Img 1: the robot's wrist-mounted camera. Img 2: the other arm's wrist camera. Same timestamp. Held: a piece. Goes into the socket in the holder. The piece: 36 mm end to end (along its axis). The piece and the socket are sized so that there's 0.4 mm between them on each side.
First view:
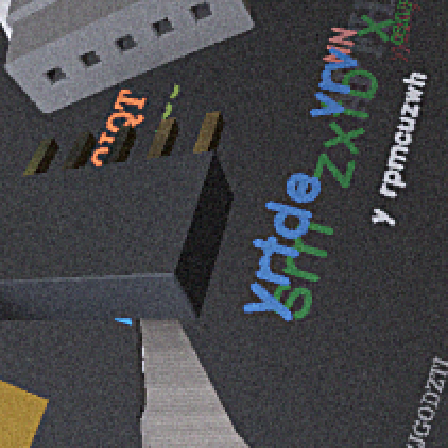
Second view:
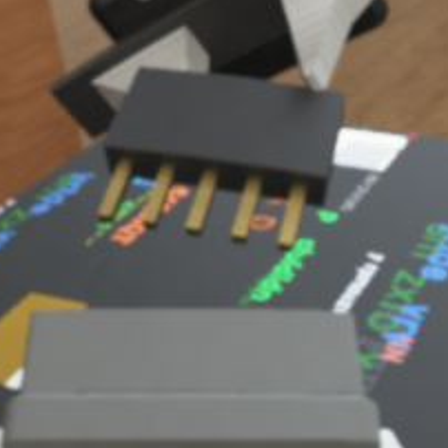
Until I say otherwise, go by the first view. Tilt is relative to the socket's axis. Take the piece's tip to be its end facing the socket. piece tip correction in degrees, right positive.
-17
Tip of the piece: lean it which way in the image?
Left
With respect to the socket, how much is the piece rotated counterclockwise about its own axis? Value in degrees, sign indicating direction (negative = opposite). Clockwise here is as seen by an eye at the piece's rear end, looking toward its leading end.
-4
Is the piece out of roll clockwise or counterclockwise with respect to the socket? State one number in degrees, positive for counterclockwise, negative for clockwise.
-4
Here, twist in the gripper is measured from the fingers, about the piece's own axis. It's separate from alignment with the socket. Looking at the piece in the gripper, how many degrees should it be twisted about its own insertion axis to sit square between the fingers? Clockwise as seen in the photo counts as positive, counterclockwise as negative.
30°
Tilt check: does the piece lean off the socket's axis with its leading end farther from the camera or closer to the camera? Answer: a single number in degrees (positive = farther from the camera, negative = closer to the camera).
2
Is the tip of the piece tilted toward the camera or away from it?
away
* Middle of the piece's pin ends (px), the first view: (128, 130)
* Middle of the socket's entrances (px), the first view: (126, 44)
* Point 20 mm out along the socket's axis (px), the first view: (127, 113)
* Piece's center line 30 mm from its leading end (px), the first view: (67, 265)
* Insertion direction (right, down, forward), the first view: [0.02, -0.83, 0.56]
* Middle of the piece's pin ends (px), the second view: (193, 231)
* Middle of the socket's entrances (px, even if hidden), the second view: (191, 340)
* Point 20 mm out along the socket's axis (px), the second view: (192, 247)
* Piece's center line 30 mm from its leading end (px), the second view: (233, 114)
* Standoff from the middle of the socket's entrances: 24.0 mm
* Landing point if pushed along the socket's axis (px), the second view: (192, 341)
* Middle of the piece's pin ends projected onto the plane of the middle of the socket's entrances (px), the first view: (126, 45)
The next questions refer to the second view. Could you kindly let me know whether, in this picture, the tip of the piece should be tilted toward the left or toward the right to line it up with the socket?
The tip should be tilted toward the right.
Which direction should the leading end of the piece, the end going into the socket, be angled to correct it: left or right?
right
